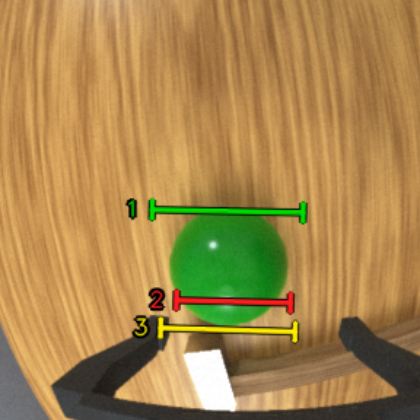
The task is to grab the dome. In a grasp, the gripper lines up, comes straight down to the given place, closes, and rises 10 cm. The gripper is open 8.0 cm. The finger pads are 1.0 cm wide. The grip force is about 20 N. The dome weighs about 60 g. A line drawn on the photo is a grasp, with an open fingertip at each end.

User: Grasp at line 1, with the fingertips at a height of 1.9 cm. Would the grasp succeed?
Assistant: No.
